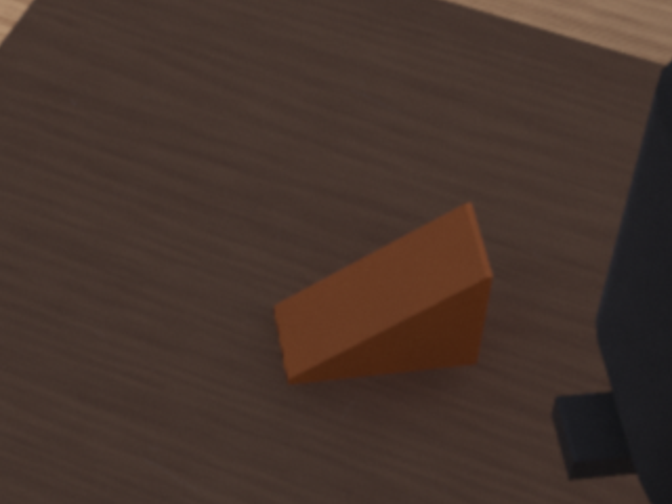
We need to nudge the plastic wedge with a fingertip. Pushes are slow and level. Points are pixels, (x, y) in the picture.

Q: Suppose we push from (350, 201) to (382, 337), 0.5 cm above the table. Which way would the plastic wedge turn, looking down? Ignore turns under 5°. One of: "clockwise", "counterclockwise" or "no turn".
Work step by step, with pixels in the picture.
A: In the picture, it goes mostly down.
The center of mass is at (405, 305). Projected to the push's height, it's at (402, 324).
The push's line passes left of the center of mass.
Pushing down, left of the center of mass, turns it counterclockwise.
Answer: counterclockwise
